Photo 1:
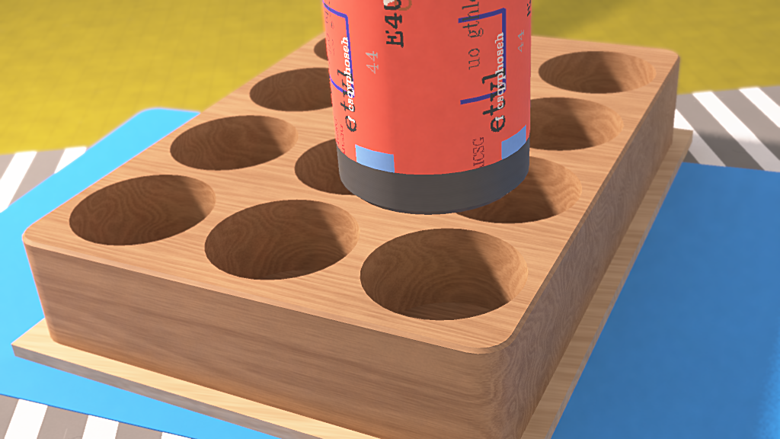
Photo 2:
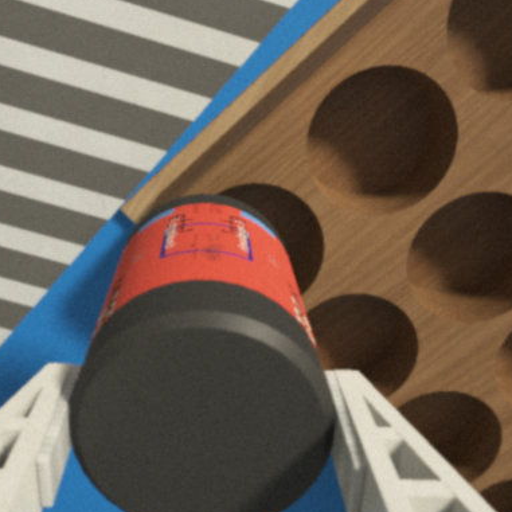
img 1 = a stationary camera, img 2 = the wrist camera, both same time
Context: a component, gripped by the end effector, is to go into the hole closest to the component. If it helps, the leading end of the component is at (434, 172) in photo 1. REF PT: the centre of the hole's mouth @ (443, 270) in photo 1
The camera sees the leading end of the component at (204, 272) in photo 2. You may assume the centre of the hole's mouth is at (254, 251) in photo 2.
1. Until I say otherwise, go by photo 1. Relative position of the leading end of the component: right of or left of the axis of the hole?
Left

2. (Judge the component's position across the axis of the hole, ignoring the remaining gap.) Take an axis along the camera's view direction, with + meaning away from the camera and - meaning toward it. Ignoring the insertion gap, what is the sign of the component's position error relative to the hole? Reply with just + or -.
-

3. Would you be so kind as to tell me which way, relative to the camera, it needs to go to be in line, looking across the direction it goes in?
Away from the camera
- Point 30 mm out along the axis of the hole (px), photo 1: (440, 175)
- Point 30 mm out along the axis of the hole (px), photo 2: (259, 286)
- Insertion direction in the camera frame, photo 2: [0.03, -0.39, 0.92]
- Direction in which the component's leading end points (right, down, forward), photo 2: [0.02, -0.39, 0.92]
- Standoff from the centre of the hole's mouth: 40.3 mm
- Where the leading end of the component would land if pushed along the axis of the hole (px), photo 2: (206, 227)
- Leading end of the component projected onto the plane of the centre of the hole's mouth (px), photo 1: (439, 308)

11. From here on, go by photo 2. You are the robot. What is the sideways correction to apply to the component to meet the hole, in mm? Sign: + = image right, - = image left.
+15.4 mm
